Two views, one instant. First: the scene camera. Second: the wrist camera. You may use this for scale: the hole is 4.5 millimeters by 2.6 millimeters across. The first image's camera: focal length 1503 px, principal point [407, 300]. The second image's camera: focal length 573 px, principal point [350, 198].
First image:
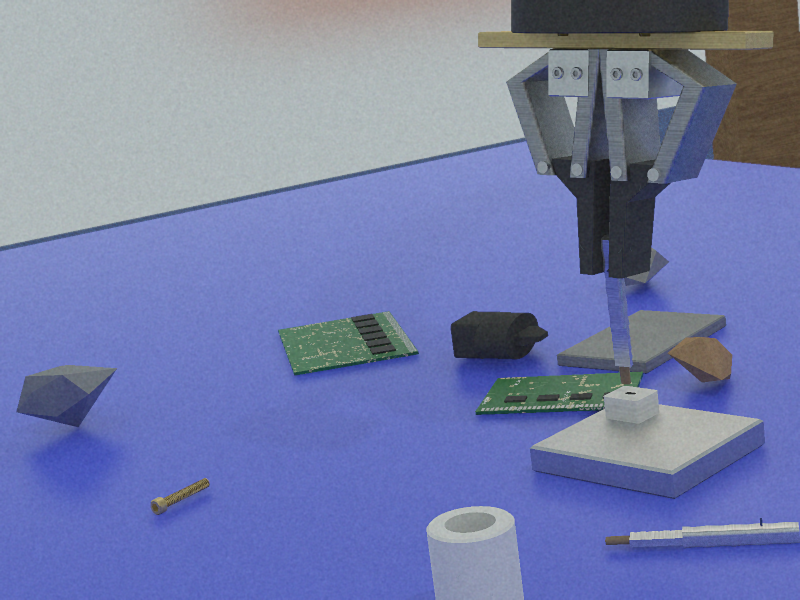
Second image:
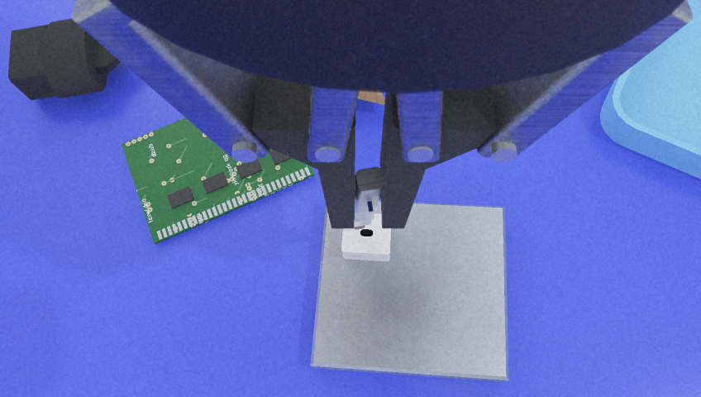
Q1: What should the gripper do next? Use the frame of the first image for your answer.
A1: Tilt the held piece's top 9.7 degrees farther from the camera, pivoting on its tip. Turn it 13.9 degrees clockwise, as seen from its top. Shift the held piece 1.3 mm right and 2.2 mm closer to the camera. Then slide it straight in.
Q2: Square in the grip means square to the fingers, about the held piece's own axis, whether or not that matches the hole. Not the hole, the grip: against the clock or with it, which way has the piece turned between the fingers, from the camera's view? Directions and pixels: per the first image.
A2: against
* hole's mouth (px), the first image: [630, 393]
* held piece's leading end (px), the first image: [626, 383]
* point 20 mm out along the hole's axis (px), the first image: [625, 343]
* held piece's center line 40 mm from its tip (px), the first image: [615, 288]
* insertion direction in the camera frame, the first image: [0.13, 0.96, 0.23]
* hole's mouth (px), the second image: [366, 232]
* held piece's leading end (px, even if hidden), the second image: [359, 226]
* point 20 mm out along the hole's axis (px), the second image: [364, 212]
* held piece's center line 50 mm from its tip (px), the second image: [367, 189]
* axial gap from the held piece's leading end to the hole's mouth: 3.4 mm
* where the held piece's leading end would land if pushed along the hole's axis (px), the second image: [359, 229]
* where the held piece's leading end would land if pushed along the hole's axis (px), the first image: [626, 391]
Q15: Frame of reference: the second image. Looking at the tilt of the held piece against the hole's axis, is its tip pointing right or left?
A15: left
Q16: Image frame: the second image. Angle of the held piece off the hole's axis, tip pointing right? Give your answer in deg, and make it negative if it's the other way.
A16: -3.9
